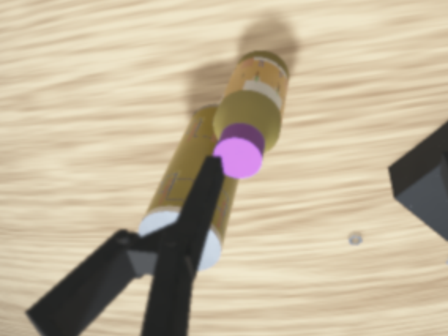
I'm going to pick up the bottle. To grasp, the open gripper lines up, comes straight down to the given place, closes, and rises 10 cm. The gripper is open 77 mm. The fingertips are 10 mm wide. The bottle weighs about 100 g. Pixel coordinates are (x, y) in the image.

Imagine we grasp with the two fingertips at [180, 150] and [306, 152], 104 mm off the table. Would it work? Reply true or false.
true
